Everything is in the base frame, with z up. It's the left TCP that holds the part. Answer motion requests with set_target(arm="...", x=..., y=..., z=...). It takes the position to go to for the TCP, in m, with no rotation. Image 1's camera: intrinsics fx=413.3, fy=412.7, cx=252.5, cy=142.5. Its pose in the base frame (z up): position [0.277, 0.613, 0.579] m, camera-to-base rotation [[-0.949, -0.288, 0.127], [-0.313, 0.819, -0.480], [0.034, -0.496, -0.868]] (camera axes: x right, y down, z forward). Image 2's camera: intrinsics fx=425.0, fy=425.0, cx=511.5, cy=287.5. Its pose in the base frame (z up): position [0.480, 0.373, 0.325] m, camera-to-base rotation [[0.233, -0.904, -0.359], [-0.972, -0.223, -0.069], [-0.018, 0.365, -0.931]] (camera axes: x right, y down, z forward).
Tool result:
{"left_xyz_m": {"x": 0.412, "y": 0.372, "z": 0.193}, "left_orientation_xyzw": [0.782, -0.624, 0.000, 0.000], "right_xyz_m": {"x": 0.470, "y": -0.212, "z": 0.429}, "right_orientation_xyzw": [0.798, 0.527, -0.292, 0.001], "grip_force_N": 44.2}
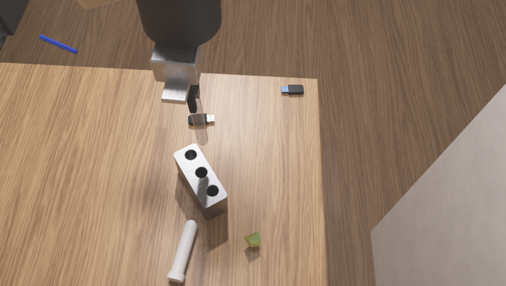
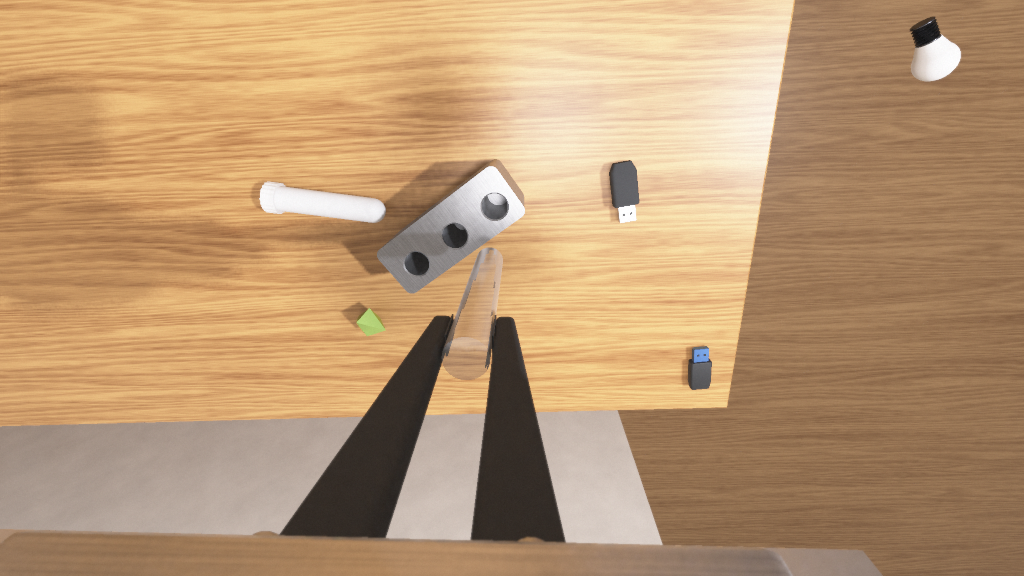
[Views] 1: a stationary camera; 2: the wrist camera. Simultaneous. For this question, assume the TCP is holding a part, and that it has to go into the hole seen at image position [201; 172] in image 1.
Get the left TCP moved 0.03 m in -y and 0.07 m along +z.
set_target(arm="left", x=0.412, y=0.342, z=0.263)
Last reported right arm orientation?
[0.798, 0.527, -0.292, 0.001]
